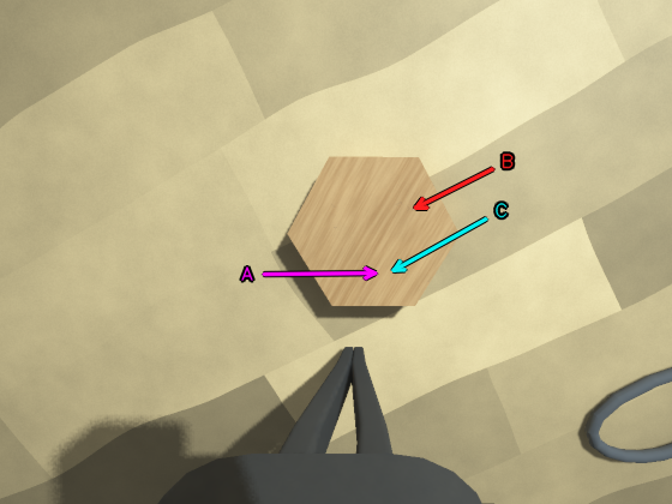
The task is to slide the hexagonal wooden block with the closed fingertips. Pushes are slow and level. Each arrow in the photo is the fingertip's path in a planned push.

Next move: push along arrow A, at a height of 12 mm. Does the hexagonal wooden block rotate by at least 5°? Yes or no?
Yes
